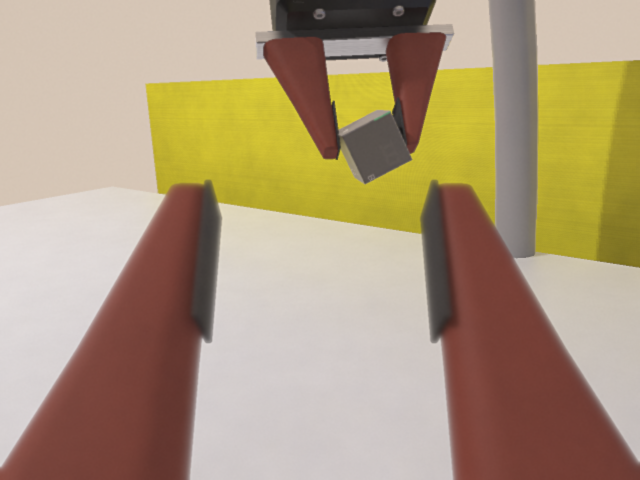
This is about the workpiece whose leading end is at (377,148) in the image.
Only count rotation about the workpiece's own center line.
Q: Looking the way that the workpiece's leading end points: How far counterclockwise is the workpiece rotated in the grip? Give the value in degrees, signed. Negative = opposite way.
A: -24

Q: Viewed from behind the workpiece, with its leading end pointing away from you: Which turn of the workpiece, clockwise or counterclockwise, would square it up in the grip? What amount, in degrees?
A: 24 deg counterclockwise

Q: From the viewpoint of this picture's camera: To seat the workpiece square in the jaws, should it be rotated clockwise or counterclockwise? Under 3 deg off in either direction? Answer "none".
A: clockwise

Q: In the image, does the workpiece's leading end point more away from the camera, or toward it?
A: toward
